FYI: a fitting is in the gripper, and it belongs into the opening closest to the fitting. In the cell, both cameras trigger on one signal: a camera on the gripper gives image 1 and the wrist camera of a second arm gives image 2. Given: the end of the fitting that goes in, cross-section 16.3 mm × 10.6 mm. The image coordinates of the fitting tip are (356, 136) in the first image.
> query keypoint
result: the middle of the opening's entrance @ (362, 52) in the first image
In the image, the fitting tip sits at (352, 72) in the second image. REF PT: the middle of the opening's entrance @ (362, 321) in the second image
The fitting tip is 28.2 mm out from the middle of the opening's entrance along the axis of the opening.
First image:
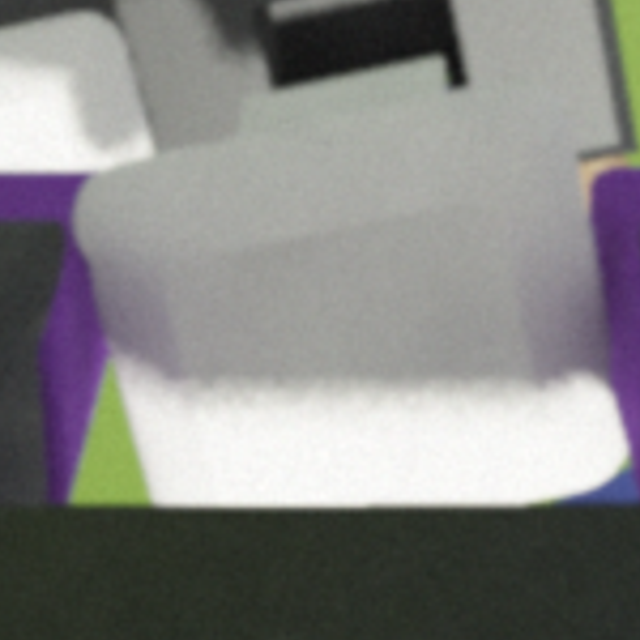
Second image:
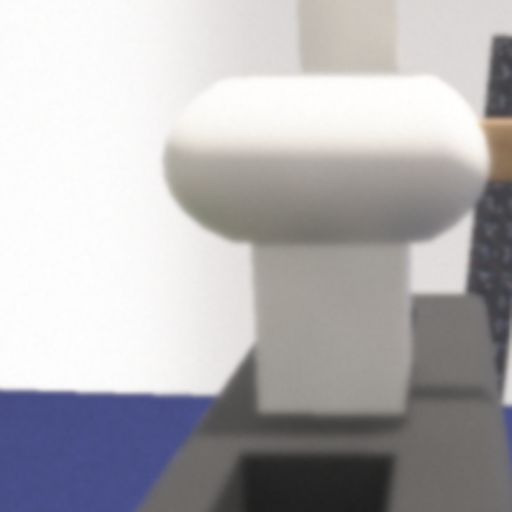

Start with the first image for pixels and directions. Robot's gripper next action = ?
It's lined up and straight, so push it straight in.
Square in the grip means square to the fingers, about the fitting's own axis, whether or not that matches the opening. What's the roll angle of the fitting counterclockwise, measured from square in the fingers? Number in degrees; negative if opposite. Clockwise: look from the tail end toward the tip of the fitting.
12.4
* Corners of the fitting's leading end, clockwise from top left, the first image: (249, 98), (436, 57), (461, 173), (278, 212)
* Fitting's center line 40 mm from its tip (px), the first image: (357, 317)
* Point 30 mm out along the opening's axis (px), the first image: (364, 147)
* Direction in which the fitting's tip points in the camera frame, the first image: [-0.02, -0.38, 0.92]
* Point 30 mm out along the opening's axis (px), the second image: (357, 55)
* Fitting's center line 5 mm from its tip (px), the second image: (352, 24)
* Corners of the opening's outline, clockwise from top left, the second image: (317, 308), (415, 308), (412, 336), (302, 336)
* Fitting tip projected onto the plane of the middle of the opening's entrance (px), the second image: (357, 322)
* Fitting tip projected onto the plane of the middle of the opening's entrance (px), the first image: (355, 48)
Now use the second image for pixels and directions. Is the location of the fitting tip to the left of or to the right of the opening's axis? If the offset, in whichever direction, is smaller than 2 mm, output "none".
none
